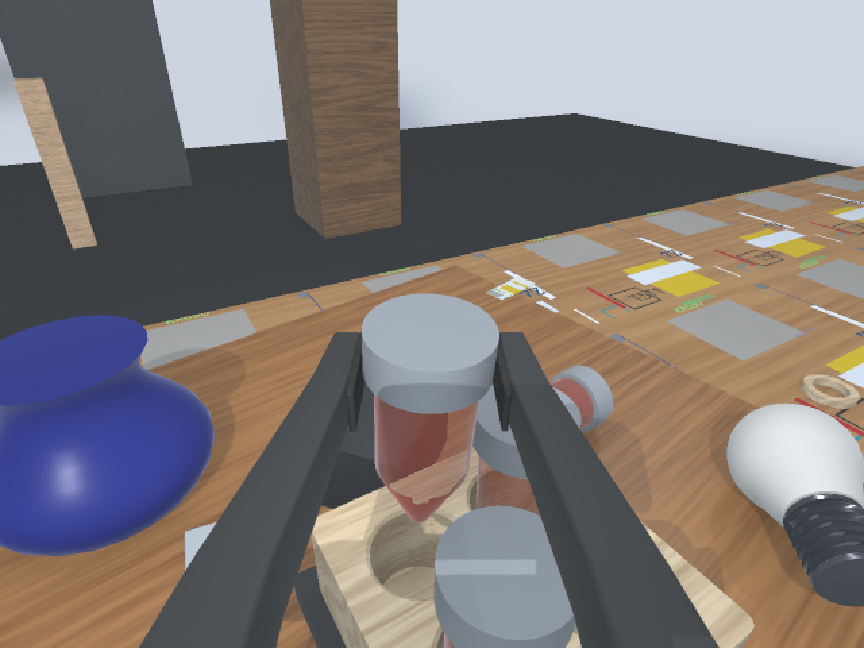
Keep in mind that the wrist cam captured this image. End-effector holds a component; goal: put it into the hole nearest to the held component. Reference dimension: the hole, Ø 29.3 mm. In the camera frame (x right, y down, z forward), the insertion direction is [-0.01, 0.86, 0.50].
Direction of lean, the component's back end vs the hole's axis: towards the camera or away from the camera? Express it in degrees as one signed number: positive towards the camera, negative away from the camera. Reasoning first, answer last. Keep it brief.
If it were straight, the component would be seen about 40° from end-on
It's seen about 36° from end-on
Its back end leans 40 - 36 = 4° towards the camera, so its leading end points away from the camera
=> 4

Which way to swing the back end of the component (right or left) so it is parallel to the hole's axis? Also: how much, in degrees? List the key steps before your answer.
Leading end at (419,513)
50 mm back along its center line: (427,380)
If it were straight, that would be at (418,371)
The difference has a component of 8.4 px right
At about 4.18 px/mm, that's 8.4 / 4.18 = 2.0 mm
Its back end leans asin(2.0 / 50) = 2° that way, so its leading end points left
=> left, 2°

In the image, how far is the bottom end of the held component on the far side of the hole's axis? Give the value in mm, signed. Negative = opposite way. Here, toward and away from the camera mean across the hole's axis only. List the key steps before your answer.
Leading end at (419,513), hole at (419,549)
Gap along the axis ≈ 9.4 mm
Pushed straight in, it lands at (419,534)
Its miss has a component of 14.8 px away from the camera
Scale that way ≈ 2.92 px/mm
Offset = 14.8 / 2.92 = 5.1 mm
=> 5.1

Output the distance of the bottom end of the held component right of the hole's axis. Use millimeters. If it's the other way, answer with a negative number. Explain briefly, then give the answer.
Leading end at (419,513), hole at (419,549)
Gap along the axis ≈ 9.4 mm
Pushed straight in, it lands at (419,534)
Its miss has a component of 0.9 px left
Scale that way ≈ 3.39 px/mm
Offset = 0.9 / 3.39 = 0.3 mm
=> -0.3
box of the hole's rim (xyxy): [369, 509, 470, 596]
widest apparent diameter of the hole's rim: 101 px
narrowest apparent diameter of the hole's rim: 88 px
